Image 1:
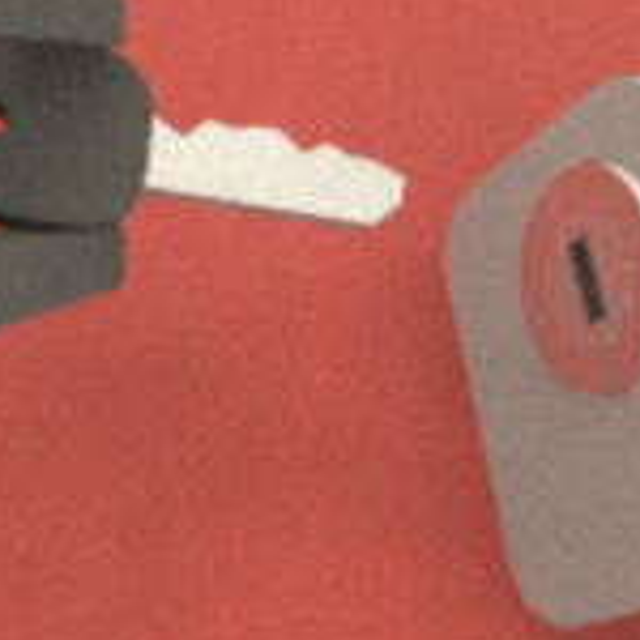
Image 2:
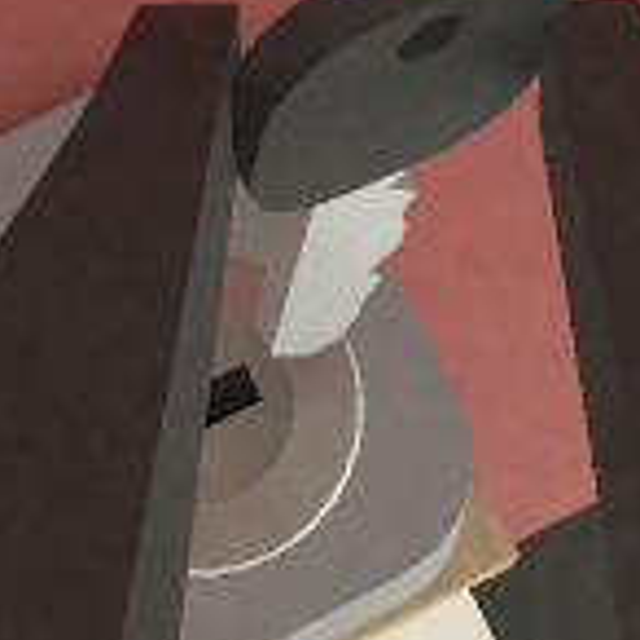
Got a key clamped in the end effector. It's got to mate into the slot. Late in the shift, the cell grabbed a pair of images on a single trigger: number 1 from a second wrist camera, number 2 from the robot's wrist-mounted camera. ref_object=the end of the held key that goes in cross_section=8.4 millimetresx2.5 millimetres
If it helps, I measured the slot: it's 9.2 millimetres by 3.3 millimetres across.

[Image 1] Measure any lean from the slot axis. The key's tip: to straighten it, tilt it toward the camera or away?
Away, by 14°.

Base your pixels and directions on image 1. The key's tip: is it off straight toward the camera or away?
Toward, by 14°.

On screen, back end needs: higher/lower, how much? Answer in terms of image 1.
Lower, 11°

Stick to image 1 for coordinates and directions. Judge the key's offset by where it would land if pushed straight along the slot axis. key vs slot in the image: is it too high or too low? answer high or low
high
